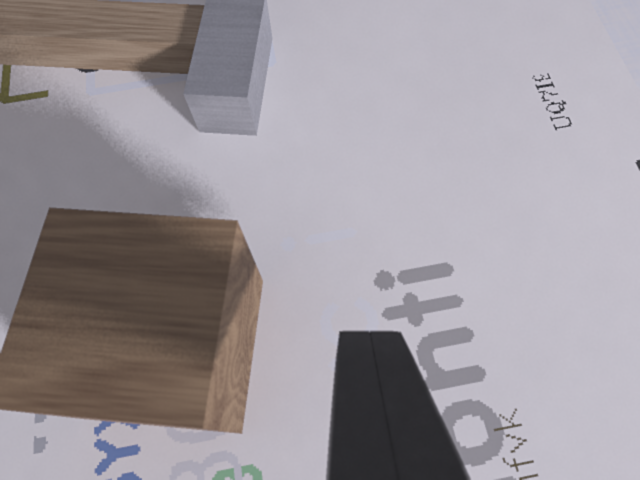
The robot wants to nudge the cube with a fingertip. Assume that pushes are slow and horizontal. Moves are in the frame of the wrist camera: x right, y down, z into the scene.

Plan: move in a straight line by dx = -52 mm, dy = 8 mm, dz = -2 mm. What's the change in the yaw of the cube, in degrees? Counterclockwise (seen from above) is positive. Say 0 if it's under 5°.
-31

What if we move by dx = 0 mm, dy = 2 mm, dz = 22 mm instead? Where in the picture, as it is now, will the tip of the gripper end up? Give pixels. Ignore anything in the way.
(361, 328)
